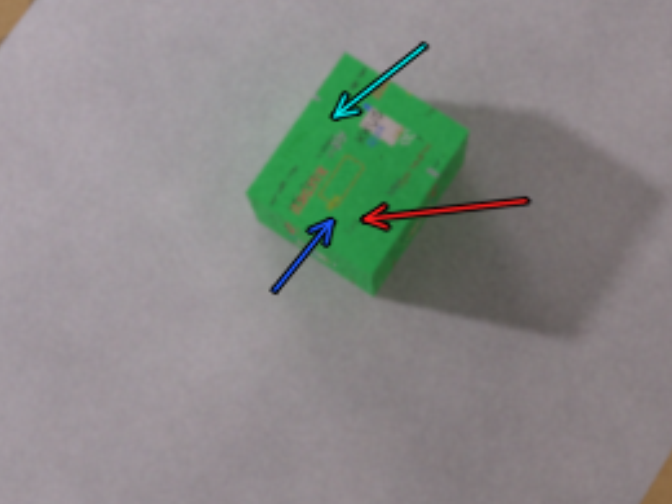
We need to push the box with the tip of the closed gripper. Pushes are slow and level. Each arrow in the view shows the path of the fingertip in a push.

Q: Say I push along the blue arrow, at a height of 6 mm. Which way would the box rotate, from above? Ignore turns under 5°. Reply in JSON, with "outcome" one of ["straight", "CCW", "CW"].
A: {"outcome": "straight"}
